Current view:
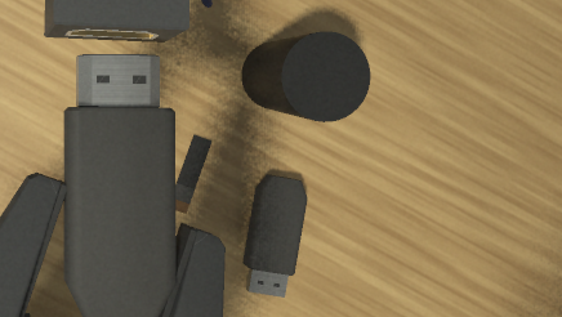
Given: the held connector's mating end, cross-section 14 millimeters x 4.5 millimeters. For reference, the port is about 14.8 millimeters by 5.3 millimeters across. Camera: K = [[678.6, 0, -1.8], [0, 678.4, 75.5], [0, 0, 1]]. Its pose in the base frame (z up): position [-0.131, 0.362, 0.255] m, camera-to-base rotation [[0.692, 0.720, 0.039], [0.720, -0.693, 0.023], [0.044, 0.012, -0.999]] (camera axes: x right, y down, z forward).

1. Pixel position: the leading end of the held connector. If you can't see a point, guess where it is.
(118, 55)
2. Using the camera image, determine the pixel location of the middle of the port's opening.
(112, 33)
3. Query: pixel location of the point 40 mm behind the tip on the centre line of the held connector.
(118, 291)
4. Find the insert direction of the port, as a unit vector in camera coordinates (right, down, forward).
[0.04, -0.99, 0.11]
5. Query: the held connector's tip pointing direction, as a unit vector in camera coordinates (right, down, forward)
[0.01, -1.00, 0.04]
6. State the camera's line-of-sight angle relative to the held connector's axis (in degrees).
86 degrees
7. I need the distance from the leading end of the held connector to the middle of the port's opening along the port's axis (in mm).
4.5 mm
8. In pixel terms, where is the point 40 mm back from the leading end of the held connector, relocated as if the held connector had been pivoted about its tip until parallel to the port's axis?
(114, 295)
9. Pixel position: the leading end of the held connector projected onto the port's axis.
(112, 59)
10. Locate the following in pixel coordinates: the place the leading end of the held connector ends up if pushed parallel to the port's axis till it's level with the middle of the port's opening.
(119, 29)
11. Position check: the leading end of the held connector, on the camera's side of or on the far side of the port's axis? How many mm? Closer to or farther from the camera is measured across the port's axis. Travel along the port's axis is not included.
Camera's side, 4.8 mm
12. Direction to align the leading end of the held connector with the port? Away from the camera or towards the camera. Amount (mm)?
Away, 4.8 mm
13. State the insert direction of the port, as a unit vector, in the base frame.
[-0.69, 0.72, -0.12]
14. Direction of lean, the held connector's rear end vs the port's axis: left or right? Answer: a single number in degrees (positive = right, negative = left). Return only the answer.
1
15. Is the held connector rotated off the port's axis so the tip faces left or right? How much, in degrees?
Left, 1 degree
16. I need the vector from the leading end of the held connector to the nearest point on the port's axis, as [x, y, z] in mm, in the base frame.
[0.4, -0.4, -4.9]
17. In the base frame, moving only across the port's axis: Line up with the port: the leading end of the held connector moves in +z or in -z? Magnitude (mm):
-z, 4.9 mm
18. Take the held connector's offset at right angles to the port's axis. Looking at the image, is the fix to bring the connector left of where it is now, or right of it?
The fix is to bring it left.
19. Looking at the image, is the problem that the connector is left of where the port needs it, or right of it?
It's right of it.
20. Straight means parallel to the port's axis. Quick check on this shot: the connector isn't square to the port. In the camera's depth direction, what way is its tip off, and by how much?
Toward the camera, 4°
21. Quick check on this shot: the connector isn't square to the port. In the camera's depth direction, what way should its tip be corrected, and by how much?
Away from the camera, 4°
